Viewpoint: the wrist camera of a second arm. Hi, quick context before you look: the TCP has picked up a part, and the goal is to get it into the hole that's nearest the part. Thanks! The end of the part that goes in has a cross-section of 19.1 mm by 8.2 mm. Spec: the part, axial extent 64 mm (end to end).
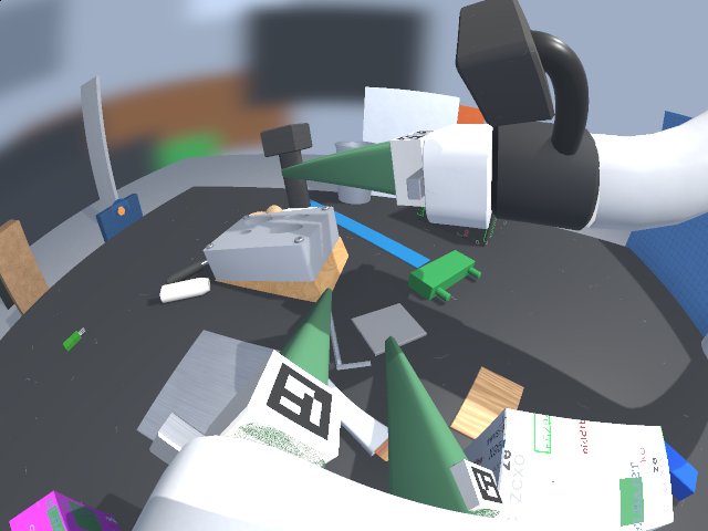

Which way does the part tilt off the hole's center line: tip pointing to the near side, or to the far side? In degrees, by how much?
near side, 3 deg
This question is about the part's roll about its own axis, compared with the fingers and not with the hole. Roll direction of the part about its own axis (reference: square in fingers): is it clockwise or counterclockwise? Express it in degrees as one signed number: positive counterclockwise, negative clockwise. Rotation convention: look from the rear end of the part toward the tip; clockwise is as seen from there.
13
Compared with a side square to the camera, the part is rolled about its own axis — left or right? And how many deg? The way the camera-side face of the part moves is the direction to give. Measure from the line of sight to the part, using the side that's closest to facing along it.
left, 31 deg
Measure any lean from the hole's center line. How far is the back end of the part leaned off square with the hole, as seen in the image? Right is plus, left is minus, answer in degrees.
2°
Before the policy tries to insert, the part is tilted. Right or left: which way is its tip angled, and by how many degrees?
Left, 2 degrees
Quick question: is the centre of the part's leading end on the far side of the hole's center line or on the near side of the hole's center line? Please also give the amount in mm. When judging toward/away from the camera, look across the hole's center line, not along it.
Can't tell exactly from this view: probably between 3 mm to the near side and 9 mm to the far side. I'd look again from closer, or from another side.
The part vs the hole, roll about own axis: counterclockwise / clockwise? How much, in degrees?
clockwise, 4 deg
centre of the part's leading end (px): (300,206)
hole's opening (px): (295,216)
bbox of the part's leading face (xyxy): [289, 205, 310, 208]
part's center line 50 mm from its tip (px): (287,144)
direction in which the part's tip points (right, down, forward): [0.13, 0.87, 0.48]
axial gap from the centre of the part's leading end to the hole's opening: 7 mm
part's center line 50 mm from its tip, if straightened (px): (285,145)
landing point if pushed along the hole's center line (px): (302,214)
